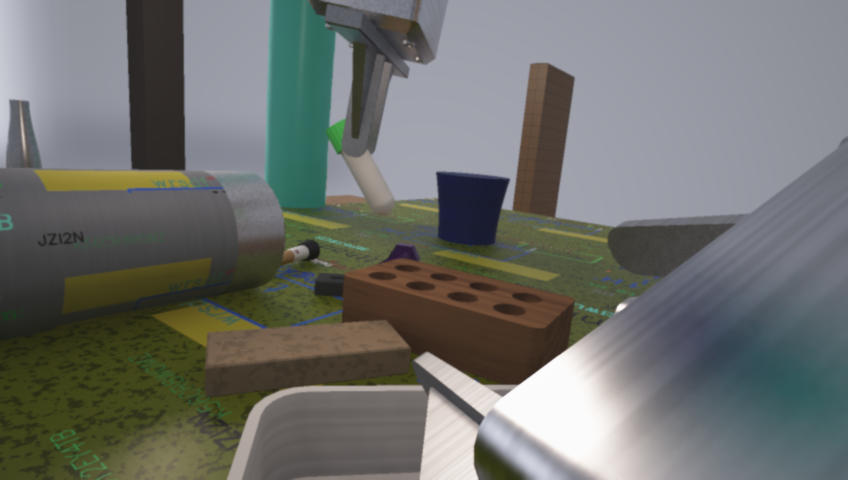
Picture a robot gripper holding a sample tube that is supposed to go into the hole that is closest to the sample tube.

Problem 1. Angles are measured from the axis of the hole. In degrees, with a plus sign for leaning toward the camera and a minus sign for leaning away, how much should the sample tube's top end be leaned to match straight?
+7.5°
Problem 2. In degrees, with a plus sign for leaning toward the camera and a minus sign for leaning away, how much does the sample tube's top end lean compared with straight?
-7.5°
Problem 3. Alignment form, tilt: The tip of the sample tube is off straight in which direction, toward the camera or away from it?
The tip is off straight by 7.5° toward the camera.
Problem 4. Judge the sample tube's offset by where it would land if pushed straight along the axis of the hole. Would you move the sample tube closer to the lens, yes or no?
Yes
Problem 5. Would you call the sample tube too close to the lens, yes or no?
No
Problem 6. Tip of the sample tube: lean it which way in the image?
Left
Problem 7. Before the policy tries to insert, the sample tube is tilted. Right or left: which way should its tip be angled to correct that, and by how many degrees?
Left, 32.8 degrees
